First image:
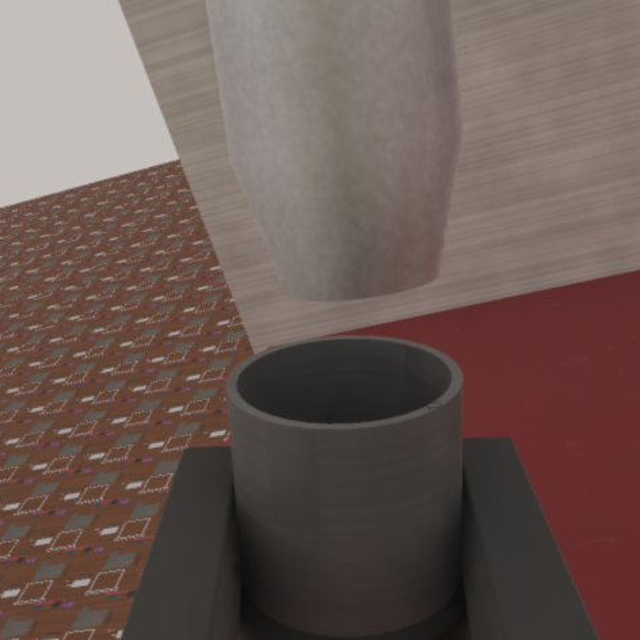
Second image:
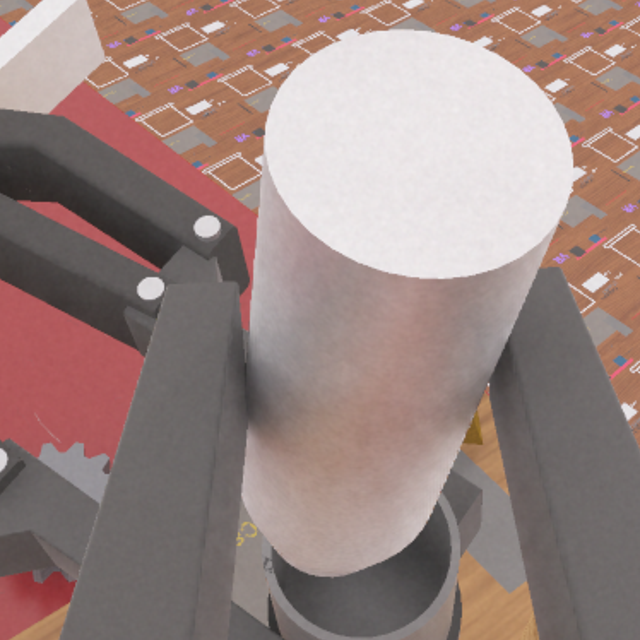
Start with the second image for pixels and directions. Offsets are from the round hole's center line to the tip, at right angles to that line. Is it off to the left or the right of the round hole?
left
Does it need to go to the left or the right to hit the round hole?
right
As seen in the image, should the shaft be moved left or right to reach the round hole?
Right
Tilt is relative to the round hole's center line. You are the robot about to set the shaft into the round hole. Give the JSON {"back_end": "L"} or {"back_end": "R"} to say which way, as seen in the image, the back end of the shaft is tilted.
{"back_end": "R"}
